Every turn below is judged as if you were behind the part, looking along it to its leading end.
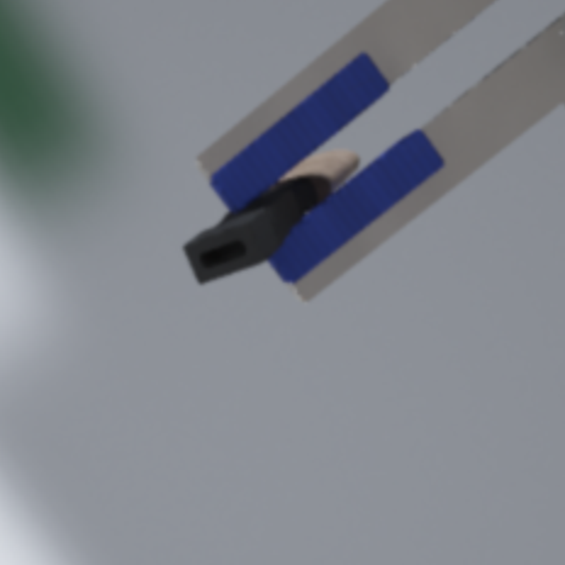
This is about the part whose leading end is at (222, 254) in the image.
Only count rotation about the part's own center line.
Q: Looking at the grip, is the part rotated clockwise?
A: No
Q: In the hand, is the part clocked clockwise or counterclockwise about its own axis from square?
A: Counterclockwise
